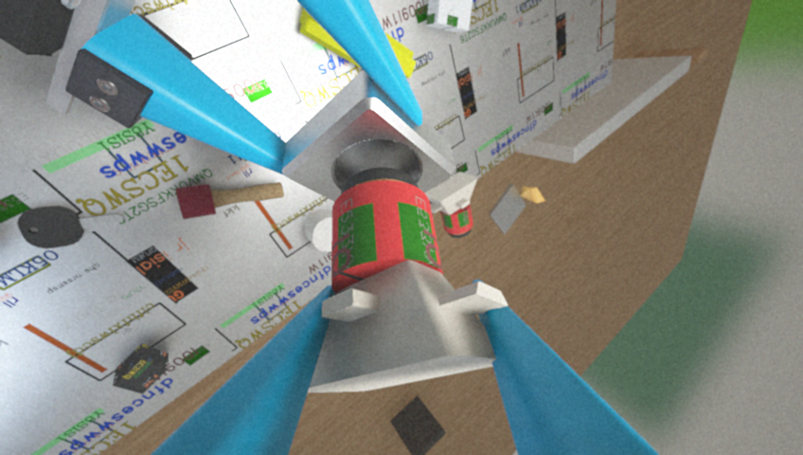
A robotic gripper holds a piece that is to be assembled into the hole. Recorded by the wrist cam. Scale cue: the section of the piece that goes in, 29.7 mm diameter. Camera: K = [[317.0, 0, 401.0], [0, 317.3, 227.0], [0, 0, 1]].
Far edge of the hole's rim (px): x=379, y=199
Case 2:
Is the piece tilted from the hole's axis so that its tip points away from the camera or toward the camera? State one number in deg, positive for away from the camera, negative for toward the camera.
0
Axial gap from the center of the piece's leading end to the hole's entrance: 5.3 mm
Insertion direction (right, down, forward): [-0.10, -0.85, 0.51]
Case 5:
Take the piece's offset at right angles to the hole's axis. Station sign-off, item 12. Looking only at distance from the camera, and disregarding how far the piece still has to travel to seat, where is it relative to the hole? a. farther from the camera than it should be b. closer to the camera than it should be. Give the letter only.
a
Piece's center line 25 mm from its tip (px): x=385, y=250
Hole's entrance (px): x=377, y=173
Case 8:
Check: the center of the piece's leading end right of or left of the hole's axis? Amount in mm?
0.3 mm right
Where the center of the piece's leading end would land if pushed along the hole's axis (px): x=379, y=181
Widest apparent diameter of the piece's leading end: 74 px
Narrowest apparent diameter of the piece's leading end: 45 px
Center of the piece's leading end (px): x=380, y=192
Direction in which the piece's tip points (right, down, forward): [-0.10, -0.85, 0.51]
